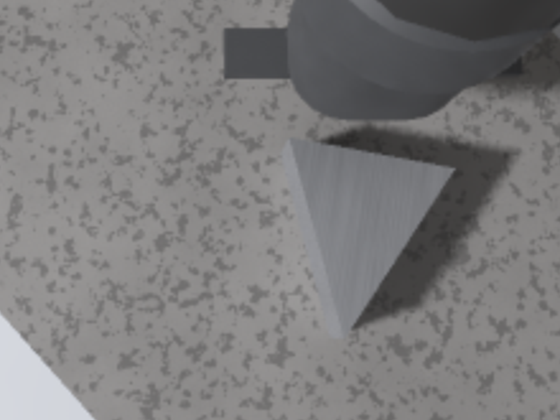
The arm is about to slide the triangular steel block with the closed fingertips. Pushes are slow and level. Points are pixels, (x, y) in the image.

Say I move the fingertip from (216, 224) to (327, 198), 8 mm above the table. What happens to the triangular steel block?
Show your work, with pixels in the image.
In the image, it goes mostly right.
The center of mass is at (354, 218). Projected to the push's height, it's at (350, 220).
The push's line passes above the center of mass.
Pushing right, above the center of mass, turns it clockwise.
Answer: It slides, and turns clockwise by about 20° (seen from above).
